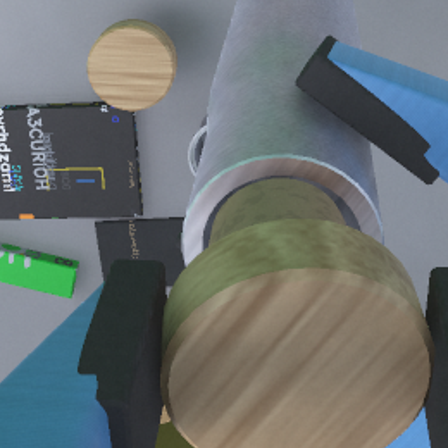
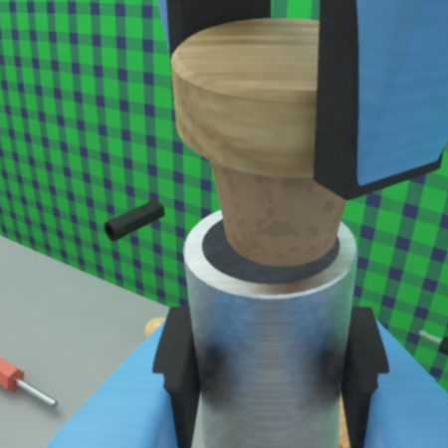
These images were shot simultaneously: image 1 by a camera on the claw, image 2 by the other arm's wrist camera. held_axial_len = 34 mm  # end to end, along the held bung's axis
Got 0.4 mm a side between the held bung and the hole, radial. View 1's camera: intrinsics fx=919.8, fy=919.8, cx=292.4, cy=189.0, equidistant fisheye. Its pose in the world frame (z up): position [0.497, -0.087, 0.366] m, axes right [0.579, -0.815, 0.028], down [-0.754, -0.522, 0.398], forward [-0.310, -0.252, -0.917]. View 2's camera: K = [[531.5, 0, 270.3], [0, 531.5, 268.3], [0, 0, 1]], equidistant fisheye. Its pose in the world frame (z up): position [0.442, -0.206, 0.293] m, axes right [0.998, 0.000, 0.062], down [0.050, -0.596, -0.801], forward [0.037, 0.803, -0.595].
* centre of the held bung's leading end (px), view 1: (278, 237)
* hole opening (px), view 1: (282, 248)
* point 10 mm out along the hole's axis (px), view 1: (280, 282)
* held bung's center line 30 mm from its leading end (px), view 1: (297, 366)
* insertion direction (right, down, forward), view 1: [0.02, -0.44, 0.90]
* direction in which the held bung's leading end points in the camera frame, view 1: [-0.09, -0.49, 0.87]
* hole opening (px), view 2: (270, 241)
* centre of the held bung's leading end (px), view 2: (281, 228)
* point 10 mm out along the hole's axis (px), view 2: (270, 192)
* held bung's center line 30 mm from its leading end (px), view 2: (286, 73)
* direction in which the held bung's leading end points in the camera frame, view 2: [-0.01, 0.73, 0.68]
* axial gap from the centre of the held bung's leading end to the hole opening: 1.4 mm
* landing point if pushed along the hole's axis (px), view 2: (281, 235)
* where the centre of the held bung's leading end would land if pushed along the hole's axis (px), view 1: (278, 232)
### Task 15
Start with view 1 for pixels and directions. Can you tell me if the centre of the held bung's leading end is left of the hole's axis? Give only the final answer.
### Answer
yes
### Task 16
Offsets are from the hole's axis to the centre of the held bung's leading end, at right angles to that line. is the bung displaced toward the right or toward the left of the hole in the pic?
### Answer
toward the left
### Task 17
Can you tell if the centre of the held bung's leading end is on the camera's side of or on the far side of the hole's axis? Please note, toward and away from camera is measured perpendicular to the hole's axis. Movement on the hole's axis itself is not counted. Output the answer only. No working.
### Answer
camera's side
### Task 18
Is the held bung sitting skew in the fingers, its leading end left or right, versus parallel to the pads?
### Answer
left
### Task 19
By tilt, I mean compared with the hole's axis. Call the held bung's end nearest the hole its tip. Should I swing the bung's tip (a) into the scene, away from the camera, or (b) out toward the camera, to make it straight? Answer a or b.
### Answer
a
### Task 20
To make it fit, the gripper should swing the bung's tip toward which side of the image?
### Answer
Right
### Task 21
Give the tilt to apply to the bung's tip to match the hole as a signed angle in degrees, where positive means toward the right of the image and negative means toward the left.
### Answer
+6°
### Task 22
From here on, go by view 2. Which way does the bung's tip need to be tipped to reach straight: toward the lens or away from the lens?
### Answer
Toward the lens, by 7°.
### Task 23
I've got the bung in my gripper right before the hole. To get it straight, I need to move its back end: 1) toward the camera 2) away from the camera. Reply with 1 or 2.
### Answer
2
